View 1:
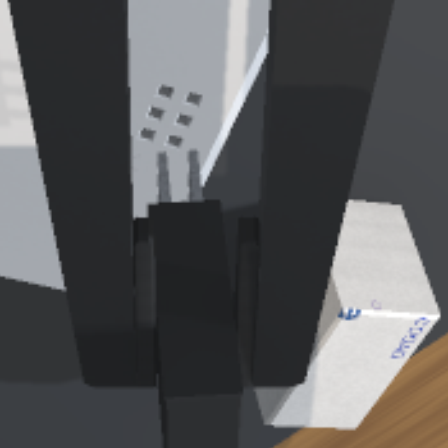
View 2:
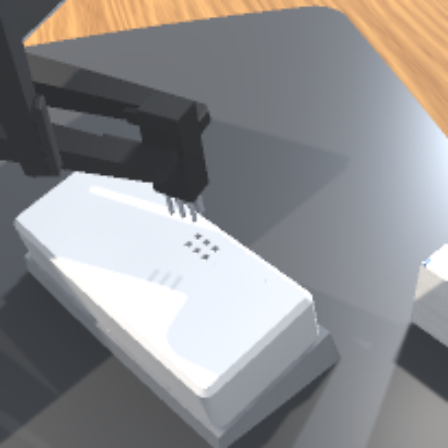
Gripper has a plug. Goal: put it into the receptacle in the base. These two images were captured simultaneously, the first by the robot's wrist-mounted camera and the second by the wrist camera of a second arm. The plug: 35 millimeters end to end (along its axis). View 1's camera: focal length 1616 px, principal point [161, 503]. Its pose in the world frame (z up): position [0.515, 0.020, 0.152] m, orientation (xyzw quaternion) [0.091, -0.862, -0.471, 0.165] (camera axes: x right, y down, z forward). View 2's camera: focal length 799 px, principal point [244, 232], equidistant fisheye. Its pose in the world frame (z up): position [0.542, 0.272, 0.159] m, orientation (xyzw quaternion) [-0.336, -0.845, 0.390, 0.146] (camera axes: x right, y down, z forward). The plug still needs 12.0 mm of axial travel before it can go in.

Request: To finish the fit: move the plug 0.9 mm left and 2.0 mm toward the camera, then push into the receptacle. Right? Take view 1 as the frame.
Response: Not yet. That move goes the wrong way. Swing the plug's rear end 4 degrees left and 3 degrees toward the camera, pivoting on its tip. Roll it 19 degrees clockwise, as seen from its rear end. Shift the plug 0.9 mm left and 2.0 mm away from the camera. Then guide it straight in.
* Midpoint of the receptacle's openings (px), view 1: [169, 117]
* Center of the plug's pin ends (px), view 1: [177, 176]
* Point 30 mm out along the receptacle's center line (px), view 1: [168, 305]
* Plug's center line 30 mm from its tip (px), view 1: [198, 388]
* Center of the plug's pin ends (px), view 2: [186, 212]
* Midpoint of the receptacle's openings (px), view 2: [201, 246]
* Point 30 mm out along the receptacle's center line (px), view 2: [175, 168]
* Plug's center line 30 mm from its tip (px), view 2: [168, 123]
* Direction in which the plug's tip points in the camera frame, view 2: [0.09, 0.68, 0.73]
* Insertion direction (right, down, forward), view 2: [0.17, 0.64, 0.75]
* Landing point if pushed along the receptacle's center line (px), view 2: [196, 242]
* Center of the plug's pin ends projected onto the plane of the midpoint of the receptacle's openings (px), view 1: [177, 104]
